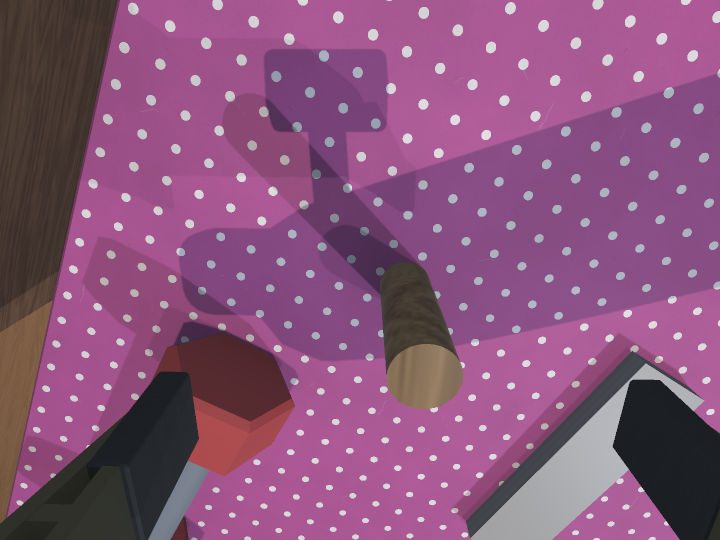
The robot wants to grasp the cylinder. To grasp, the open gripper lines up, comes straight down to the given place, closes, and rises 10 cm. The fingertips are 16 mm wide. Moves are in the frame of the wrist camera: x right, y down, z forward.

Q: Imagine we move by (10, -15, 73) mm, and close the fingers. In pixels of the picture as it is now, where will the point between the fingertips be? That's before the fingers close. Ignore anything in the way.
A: (411, 313)

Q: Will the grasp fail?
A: No
